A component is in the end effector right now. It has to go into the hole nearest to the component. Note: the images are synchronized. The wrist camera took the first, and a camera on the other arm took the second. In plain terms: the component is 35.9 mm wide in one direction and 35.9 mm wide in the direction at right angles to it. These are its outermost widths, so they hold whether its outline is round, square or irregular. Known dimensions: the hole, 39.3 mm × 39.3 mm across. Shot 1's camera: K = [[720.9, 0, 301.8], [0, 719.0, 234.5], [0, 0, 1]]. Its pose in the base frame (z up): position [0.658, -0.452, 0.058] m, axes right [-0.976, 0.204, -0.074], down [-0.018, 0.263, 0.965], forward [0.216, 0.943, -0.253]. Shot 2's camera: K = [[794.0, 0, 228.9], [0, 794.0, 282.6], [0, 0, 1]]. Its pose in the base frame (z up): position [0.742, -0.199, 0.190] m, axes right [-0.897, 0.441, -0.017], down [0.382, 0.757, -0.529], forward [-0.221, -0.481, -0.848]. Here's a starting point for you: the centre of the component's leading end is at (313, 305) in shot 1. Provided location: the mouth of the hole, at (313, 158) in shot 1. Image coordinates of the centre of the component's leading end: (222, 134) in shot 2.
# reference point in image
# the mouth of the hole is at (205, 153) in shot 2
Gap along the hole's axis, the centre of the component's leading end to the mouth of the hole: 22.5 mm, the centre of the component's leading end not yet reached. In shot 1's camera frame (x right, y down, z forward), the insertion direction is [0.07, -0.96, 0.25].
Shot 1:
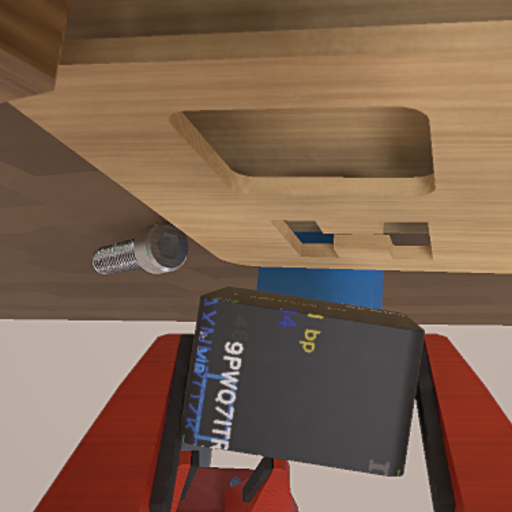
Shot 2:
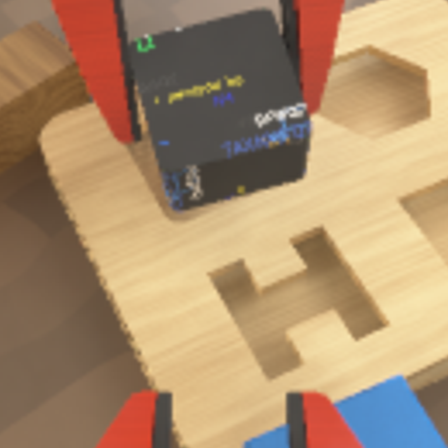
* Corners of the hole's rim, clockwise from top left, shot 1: (158, 111), (428, 105), (436, 196), (235, 194)
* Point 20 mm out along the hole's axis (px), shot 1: (305, 275)
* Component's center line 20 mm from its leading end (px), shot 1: (297, 416)
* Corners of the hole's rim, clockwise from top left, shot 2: (117, 131), (236, 88), (298, 176), (171, 227)
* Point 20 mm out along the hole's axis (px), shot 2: (202, 104)
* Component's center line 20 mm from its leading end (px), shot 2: (218, 93)
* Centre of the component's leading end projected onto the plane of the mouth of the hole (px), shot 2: (224, 190)
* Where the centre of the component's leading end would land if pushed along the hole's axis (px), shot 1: (322, 186)

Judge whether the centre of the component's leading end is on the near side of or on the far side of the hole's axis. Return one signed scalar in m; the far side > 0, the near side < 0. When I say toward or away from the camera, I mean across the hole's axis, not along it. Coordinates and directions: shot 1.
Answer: 0.014

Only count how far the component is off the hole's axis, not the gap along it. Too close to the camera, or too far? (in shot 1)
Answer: Too far.

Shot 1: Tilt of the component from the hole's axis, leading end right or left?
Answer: Right

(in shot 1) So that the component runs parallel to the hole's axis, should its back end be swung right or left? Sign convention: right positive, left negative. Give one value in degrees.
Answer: 4

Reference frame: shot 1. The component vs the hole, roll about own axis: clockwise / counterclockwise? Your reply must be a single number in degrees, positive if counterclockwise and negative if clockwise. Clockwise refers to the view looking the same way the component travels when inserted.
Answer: -11

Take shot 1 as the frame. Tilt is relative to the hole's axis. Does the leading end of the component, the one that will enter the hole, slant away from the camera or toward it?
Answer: toward

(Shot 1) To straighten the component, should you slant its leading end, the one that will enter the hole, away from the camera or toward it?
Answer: away
